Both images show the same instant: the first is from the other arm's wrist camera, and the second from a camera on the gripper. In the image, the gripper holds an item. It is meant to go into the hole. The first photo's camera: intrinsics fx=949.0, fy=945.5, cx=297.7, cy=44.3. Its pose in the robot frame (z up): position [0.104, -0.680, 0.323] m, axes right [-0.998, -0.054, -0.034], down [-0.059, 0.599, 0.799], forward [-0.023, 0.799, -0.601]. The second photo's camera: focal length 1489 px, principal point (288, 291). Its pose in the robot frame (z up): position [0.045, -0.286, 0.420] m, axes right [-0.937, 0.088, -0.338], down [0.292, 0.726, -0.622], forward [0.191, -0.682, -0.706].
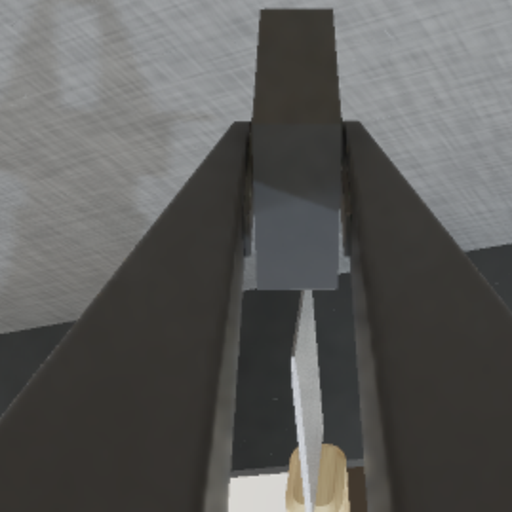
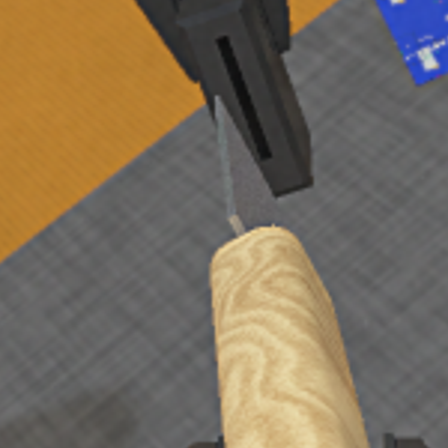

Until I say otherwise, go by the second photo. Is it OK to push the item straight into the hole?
Not yet. Swing the item's tail end 5 deg left, pivoting on its tip. Twist it 7 deg clockwise, as seen from its tail end. Move the item 2 mm left and 3 mm closer to the camera. Then slide it straight in.
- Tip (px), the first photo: (300, 308)
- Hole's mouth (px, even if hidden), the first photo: (299, 228)
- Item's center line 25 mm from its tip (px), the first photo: (307, 386)
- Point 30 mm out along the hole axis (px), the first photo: (299, 340)
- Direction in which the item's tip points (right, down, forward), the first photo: [-0.07, -0.84, -0.53]
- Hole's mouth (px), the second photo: (244, 99)
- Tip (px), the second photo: (248, 154)
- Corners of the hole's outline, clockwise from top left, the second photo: (215, 39), (227, 34), (273, 157), (261, 161)
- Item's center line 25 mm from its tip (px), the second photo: (257, 204)
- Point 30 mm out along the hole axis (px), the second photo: (240, 145)
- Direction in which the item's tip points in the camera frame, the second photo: [-0.08, -0.42, 0.91]
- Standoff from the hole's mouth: 25 mm
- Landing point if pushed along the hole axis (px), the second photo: (251, 115)
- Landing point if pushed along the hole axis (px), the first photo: (300, 216)

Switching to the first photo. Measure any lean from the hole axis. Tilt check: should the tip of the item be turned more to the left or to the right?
right

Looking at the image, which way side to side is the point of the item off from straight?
Left
